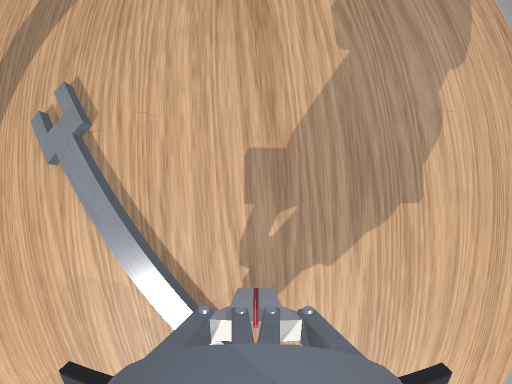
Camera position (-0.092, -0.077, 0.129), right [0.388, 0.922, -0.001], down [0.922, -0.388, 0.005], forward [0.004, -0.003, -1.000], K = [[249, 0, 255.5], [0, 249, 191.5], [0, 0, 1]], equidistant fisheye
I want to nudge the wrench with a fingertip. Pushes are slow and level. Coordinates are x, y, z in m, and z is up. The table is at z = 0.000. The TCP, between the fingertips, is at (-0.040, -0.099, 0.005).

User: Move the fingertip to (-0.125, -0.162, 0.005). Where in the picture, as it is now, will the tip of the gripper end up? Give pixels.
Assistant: (98, 195)

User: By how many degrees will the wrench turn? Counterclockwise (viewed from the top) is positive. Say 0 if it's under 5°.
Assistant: 0

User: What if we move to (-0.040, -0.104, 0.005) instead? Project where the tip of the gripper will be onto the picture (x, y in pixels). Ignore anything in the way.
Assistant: (247, 299)
